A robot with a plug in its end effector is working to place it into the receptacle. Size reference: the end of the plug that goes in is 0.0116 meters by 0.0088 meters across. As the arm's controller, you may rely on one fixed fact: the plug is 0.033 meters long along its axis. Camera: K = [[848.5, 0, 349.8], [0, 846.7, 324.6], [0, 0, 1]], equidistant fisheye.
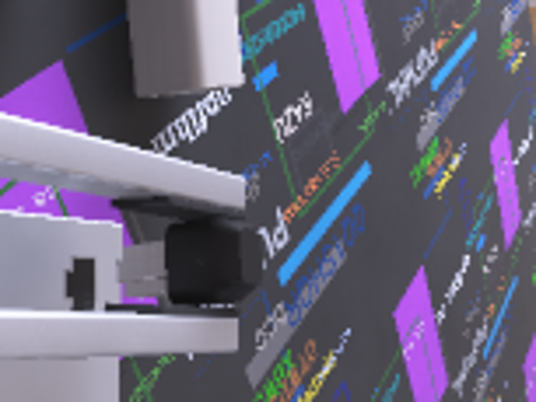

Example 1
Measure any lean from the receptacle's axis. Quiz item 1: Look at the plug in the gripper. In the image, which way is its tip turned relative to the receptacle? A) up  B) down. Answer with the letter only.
B
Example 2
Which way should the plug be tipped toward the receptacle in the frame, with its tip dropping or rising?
rising
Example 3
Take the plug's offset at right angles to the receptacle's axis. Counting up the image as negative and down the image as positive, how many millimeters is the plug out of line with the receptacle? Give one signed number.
-3.0 mm
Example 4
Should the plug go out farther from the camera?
No
